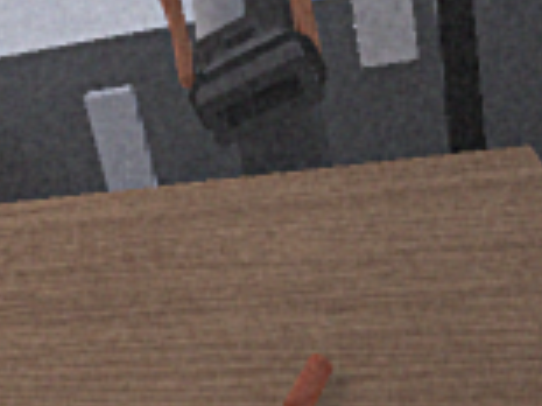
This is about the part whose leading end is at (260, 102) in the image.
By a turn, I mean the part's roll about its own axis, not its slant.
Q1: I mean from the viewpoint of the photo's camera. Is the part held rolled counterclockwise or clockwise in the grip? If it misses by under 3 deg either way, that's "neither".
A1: counterclockwise
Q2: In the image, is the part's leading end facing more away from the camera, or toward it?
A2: toward
